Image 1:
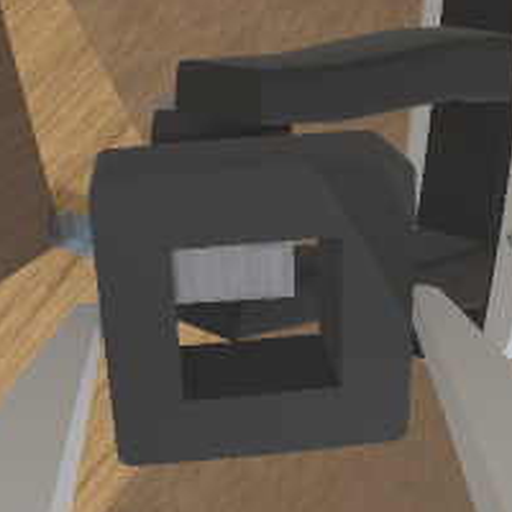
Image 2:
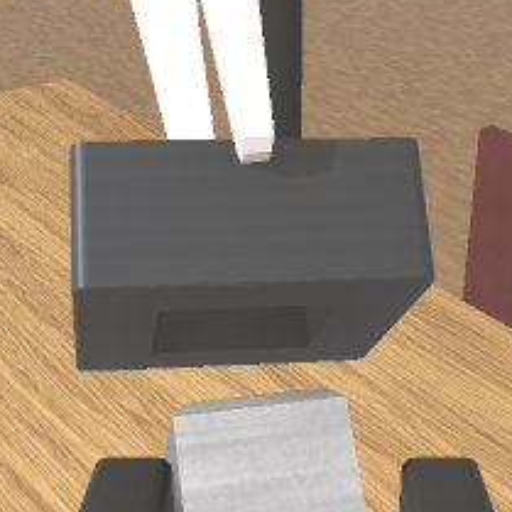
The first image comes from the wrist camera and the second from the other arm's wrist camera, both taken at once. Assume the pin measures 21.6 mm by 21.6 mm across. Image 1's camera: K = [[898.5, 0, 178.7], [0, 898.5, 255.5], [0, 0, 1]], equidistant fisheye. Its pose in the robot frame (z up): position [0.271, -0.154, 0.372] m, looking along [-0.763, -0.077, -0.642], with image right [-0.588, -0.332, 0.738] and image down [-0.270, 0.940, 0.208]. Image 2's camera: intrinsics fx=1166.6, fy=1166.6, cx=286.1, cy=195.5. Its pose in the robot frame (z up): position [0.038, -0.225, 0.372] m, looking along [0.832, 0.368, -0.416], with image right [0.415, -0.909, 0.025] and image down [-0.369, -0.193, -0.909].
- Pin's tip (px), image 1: (230, 248)
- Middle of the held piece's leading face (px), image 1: (246, 273)
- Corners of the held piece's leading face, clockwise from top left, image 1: (93, 149), (381, 128), (379, 382), (121, 406)
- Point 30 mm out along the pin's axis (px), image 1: (238, 336)
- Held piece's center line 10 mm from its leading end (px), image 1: (253, 298)
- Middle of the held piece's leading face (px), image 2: (239, 330)
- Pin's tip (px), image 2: (248, 411)
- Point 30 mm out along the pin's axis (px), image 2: (218, 203)
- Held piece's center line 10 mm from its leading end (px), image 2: (234, 258)
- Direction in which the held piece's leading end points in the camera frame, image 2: [0.08, 0.93, -0.35]
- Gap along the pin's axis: 10 mm
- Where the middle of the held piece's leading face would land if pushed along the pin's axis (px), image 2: (250, 407)
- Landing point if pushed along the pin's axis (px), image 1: (242, 246)

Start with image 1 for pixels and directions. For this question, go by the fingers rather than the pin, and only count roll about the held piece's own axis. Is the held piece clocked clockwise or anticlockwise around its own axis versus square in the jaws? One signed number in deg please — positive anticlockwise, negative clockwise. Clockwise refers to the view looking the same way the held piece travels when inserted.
0

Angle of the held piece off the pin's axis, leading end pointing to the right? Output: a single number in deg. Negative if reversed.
-3

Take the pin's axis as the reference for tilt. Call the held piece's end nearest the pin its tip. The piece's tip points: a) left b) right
a

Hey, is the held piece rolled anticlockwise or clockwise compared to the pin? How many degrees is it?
0°

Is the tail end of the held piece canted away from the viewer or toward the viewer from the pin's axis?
Toward

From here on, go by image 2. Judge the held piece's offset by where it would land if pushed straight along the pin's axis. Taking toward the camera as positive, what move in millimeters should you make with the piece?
-2 mm

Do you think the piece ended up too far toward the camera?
Yes
